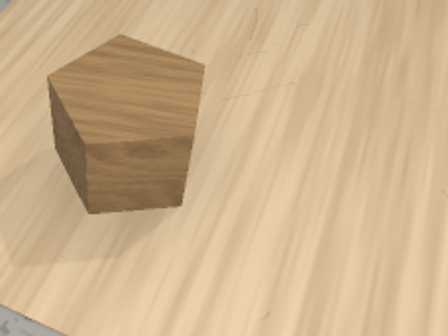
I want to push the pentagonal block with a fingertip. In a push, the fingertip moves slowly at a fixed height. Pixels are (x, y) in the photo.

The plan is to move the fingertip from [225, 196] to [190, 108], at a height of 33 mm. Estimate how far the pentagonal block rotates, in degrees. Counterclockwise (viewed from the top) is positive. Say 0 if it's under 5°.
22
